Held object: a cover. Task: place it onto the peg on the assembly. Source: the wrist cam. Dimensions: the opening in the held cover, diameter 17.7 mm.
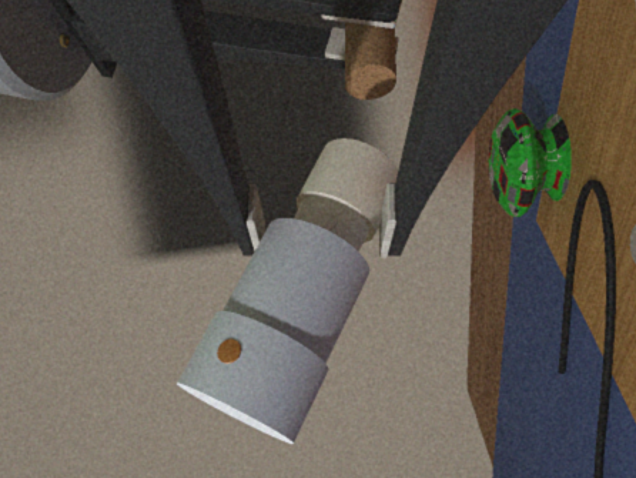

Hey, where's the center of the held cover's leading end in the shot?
x=361, y=166
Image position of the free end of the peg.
x=370, y=83
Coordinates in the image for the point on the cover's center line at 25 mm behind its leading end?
x=325, y=237
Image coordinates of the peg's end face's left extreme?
x=344, y=85
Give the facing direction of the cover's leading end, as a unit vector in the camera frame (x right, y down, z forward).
[0.45, -0.86, 0.23]
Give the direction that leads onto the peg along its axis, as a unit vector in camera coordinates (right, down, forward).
[0.04, -0.96, 0.28]
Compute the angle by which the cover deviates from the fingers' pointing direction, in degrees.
89 degrees
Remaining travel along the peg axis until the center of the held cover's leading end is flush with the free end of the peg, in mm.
34.5 mm
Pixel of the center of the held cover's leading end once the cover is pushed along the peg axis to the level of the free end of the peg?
x=360, y=68
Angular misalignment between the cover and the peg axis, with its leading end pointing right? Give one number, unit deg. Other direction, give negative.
24
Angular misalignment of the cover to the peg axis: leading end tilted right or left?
Right
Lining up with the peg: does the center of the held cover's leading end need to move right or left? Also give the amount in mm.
Right, 2.9 mm
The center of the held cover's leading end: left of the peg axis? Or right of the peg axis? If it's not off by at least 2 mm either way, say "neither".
Left
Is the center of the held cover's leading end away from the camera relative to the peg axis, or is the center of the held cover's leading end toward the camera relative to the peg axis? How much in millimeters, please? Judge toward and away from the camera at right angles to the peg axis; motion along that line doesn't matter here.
Toward, 7.1 mm
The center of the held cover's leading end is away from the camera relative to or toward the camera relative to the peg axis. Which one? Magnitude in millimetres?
Toward, 7.1 mm
